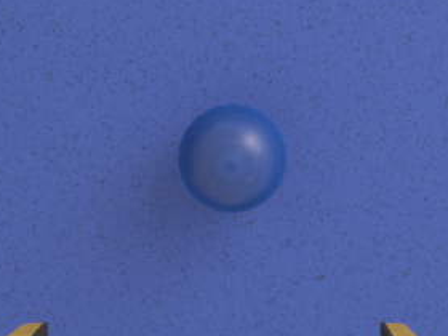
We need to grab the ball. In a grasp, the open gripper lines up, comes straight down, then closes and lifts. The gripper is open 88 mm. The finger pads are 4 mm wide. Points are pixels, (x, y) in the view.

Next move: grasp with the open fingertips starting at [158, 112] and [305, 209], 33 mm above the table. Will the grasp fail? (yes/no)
no
